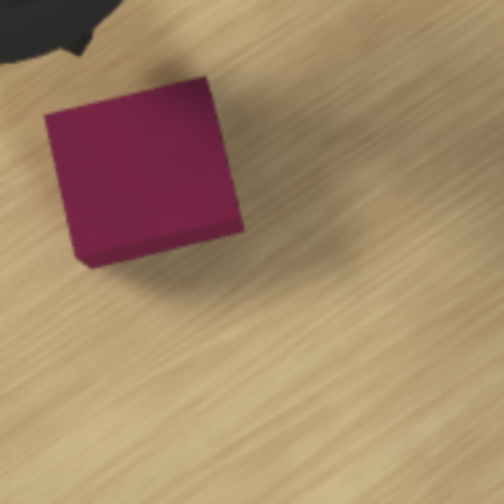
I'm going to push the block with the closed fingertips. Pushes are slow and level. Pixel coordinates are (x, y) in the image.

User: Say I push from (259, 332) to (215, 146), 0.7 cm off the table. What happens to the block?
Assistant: It slides, and turns counterclockwise by about 45° (seen from above).
